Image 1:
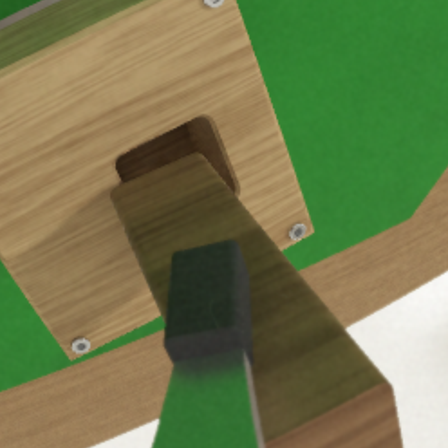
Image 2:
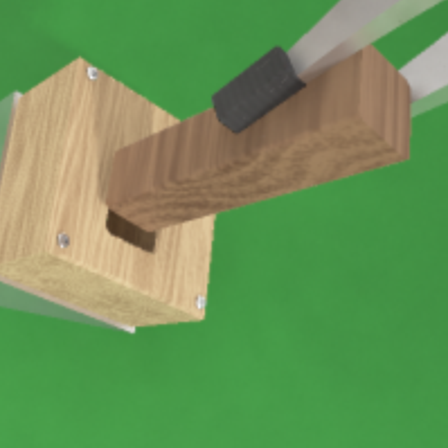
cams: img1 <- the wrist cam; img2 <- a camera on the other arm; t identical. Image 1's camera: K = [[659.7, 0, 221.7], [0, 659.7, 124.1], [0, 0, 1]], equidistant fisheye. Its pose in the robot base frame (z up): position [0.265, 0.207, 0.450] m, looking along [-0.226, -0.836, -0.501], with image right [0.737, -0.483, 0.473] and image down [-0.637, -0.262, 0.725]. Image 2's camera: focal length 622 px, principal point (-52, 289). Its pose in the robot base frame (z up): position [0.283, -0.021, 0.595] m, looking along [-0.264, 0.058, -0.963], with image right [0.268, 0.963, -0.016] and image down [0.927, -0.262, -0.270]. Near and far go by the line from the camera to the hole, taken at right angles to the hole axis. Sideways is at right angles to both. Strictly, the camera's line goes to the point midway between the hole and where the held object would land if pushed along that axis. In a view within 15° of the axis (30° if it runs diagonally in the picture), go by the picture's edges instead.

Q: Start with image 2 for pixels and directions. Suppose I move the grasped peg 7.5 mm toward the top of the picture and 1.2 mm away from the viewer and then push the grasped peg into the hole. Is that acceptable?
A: No. That move goes the wrong way. Turn the grasped peg 3 degrees anticlockwise, as seen from its back end. Move the grasped peg 7.5 mm toward the bottom of the picture and 1.2 mm away from the viewer. Then push it straight in.
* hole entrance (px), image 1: (179, 179)
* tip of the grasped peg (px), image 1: (170, 211)
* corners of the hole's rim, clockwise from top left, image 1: (112, 161), (207, 113), (240, 196), (152, 241)
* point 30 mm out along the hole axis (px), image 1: (221, 238)
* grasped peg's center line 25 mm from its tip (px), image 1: (201, 262)
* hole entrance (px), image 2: (136, 211)
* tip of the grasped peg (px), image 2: (134, 191)
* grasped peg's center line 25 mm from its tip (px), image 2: (189, 171)
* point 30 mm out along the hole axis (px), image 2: (202, 190)
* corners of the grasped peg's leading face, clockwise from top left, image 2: (115, 147), (161, 177), (151, 234), (104, 206)
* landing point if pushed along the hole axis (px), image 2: (128, 193)
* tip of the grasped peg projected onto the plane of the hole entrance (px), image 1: (167, 206)

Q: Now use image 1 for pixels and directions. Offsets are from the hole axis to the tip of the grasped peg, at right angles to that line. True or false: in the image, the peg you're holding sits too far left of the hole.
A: True

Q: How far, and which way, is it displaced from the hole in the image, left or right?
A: 6.2 mm left

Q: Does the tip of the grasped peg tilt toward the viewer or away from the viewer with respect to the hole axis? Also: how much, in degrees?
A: 1 degree away
